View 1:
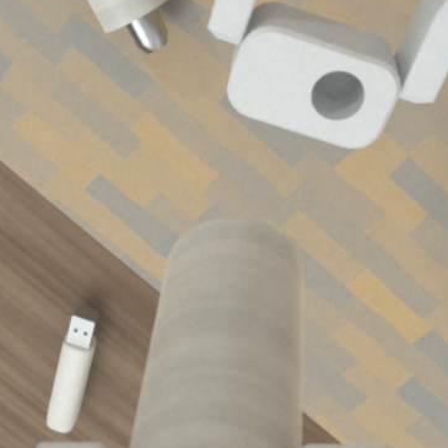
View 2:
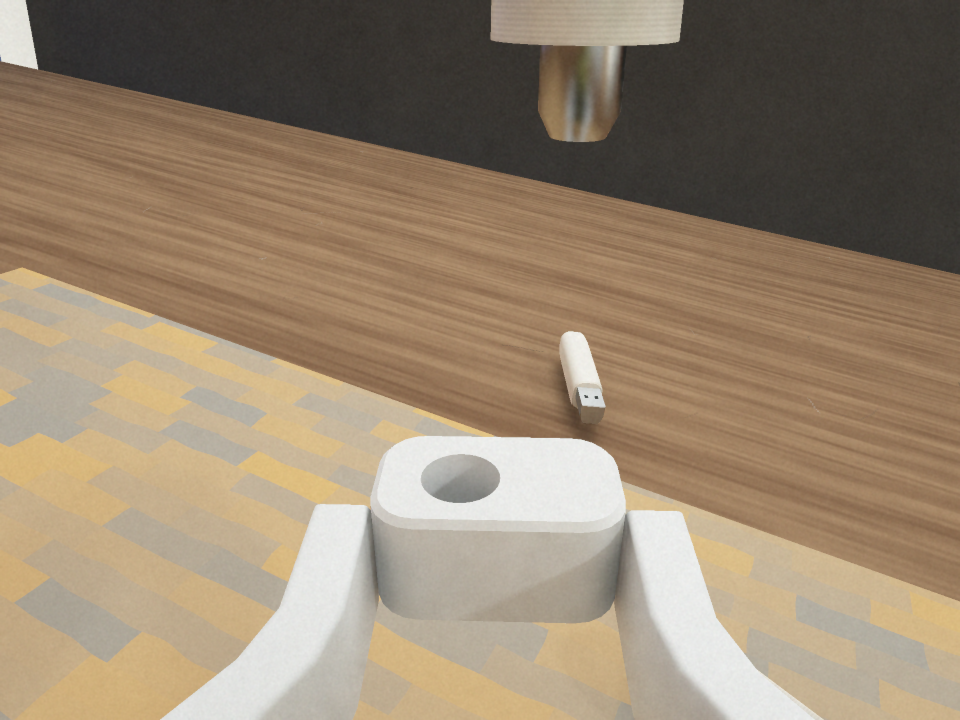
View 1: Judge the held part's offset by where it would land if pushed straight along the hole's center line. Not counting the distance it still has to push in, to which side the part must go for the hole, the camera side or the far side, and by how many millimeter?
To the camera side, 7 mm.
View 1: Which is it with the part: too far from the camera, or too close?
Too far from the camera, 7 mm.
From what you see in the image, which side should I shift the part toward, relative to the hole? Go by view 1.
The right
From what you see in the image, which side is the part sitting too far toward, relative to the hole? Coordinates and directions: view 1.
The left
